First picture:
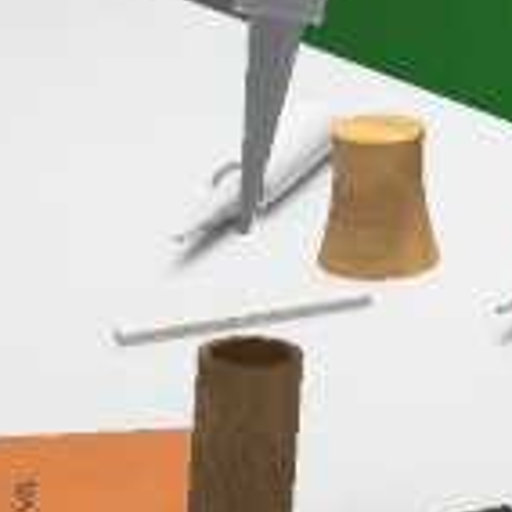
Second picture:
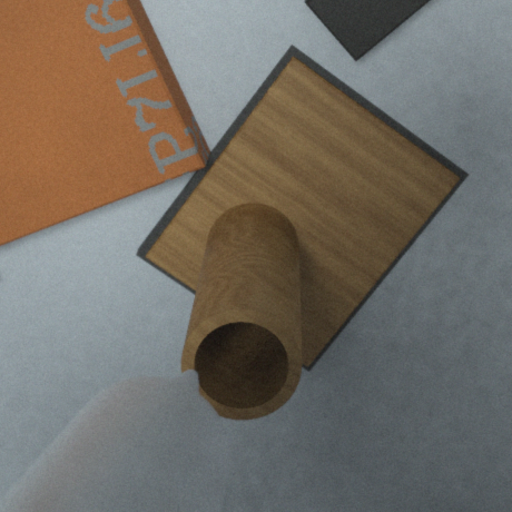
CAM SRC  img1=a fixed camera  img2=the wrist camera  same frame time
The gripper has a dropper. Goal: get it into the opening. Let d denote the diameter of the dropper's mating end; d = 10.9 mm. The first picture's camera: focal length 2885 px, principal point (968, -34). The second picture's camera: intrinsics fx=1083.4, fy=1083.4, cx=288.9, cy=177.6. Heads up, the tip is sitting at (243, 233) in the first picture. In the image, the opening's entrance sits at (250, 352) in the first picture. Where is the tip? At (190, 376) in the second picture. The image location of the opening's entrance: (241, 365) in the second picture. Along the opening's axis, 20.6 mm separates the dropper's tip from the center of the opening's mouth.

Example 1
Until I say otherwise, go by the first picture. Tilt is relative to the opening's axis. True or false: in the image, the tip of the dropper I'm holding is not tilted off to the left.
False
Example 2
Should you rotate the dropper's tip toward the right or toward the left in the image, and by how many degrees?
Toward the right, 5°
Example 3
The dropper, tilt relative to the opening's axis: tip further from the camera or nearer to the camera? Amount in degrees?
14 deg nearer
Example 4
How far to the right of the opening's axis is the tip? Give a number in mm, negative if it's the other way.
-3
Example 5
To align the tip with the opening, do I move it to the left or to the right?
Right
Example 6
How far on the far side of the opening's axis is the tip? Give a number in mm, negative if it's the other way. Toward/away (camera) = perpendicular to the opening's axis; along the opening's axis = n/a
10
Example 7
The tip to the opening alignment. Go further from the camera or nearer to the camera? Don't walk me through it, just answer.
Nearer
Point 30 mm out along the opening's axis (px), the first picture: (260, 203)
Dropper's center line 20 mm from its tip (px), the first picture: (259, 132)
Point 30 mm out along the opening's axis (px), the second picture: (232, 460)
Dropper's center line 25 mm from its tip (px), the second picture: (169, 417)
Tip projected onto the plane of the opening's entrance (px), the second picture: (201, 320)
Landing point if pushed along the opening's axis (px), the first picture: (236, 334)
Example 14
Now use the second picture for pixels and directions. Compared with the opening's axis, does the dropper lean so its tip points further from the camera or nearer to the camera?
Further
